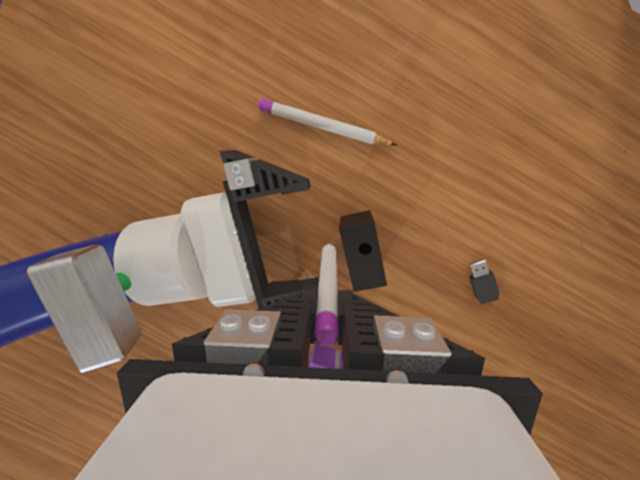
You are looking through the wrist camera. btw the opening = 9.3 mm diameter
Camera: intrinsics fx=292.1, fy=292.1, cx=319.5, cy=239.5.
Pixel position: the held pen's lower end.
(329, 242)
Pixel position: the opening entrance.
(365, 249)
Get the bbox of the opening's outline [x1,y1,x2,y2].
[358, 242, 372, 255]
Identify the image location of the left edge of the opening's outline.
(358, 248)
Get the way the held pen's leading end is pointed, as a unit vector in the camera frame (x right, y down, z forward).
[0.04, -0.29, 0.96]
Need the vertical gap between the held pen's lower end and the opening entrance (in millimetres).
2.5 mm
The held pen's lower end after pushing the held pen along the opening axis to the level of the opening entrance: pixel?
(329, 241)
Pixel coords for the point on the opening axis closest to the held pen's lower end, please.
(365, 250)
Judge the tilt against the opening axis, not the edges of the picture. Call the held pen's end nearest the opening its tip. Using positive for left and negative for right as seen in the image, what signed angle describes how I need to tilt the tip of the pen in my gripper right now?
-3°
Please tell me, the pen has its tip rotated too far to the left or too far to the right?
Too far to the left.
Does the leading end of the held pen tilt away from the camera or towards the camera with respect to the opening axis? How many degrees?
Towards, 1°
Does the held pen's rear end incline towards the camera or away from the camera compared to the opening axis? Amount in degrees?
Away, 1°
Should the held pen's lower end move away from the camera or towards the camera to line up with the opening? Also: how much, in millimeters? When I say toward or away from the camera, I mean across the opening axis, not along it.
Away, 5.1 mm
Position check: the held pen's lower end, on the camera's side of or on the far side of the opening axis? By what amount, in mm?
Camera's side, 5.1 mm
